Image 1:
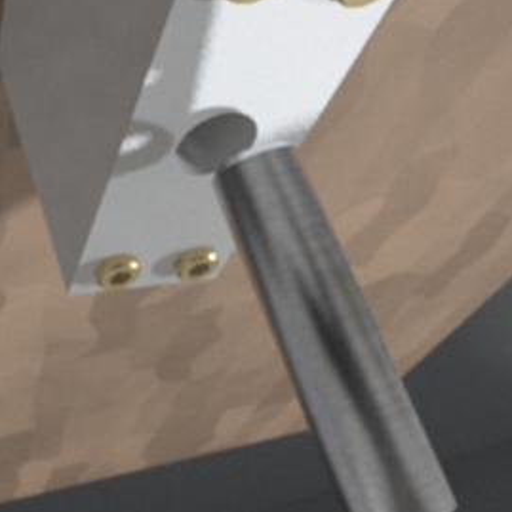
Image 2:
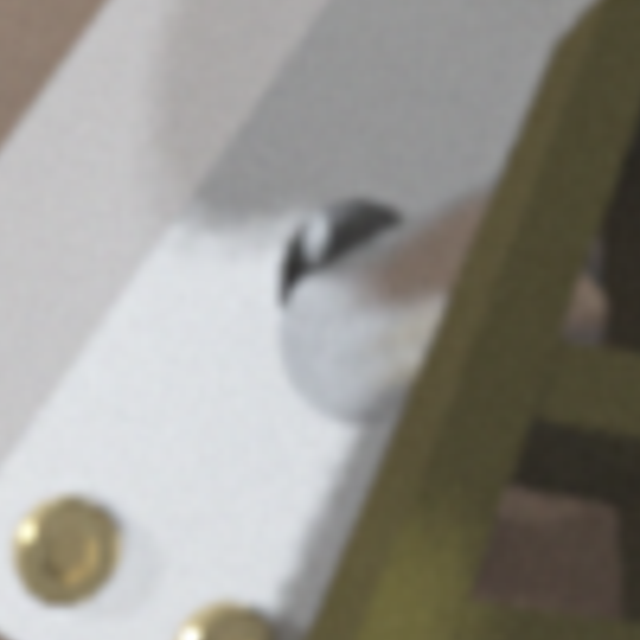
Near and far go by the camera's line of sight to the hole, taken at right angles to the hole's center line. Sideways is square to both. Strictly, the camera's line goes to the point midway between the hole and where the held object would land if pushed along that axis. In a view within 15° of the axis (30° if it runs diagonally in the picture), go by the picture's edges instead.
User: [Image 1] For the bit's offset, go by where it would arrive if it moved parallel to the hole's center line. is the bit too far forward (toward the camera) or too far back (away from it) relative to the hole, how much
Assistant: too far forward, 2 mm

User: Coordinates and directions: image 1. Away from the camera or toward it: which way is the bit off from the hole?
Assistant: toward

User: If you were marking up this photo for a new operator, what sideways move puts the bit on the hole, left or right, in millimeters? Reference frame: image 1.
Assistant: Left, 2 mm

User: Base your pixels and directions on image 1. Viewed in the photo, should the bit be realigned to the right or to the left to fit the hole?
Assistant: Left

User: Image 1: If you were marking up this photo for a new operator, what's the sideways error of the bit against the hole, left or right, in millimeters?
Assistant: Right, 2 mm

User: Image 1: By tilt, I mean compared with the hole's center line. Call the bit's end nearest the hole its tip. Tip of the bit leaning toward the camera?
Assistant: Yes
